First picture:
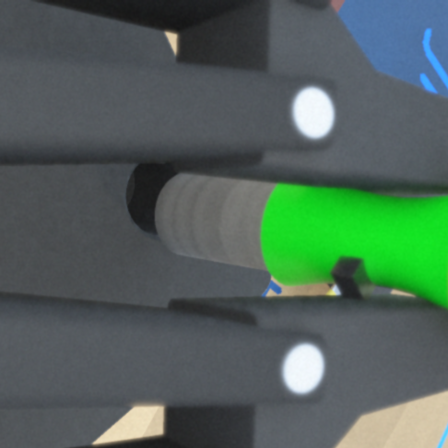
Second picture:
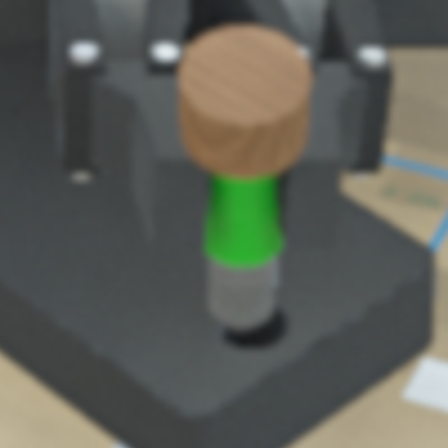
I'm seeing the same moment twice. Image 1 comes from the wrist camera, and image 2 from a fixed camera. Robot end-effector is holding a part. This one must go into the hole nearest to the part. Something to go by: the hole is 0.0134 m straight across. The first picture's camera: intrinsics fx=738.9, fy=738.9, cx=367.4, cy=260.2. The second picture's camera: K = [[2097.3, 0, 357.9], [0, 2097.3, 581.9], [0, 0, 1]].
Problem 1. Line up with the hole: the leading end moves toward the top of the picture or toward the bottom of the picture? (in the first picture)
Up
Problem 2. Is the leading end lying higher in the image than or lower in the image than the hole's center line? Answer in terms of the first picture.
Lower
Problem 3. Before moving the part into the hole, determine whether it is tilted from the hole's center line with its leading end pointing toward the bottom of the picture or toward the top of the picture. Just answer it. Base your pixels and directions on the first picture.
Down
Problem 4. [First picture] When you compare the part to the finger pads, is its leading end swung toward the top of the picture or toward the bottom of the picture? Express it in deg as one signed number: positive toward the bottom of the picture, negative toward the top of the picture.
-5.0
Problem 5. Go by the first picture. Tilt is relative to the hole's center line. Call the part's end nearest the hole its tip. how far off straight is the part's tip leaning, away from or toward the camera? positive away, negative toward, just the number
-11.4°
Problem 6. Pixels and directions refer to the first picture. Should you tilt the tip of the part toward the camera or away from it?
away
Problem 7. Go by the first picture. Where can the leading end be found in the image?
[185, 213]
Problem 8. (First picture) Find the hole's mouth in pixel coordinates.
[166, 195]
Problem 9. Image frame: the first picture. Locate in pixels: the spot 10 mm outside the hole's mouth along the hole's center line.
[202, 202]
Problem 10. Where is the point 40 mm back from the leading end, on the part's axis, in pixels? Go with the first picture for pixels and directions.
[413, 245]
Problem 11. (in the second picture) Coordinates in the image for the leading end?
[240, 303]
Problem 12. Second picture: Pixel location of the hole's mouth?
[252, 325]
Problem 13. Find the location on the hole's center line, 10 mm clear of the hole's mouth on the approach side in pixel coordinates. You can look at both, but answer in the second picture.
[251, 287]
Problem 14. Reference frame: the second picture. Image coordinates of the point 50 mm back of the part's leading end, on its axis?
[244, 131]
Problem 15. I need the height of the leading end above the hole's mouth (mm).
6 mm
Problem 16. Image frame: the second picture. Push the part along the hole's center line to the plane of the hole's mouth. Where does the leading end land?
[242, 326]
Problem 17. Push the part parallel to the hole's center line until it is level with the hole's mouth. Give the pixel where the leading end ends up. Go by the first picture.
[164, 209]
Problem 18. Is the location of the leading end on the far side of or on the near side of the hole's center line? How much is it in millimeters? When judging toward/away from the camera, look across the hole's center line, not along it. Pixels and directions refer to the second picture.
0 mm
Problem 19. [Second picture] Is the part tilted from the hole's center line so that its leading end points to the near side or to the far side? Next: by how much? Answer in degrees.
Far side, 11.5°
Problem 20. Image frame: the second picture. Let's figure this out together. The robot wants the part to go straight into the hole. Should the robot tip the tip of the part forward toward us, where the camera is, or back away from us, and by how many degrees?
Forward toward us, 11.5 degrees.
